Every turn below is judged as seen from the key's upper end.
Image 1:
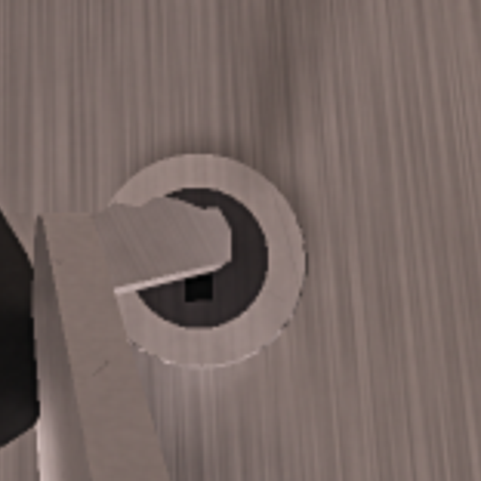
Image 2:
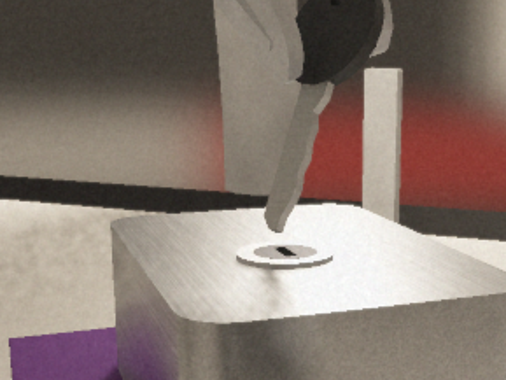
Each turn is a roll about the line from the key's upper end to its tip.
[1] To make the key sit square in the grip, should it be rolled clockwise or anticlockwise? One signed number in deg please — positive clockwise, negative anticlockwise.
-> 32
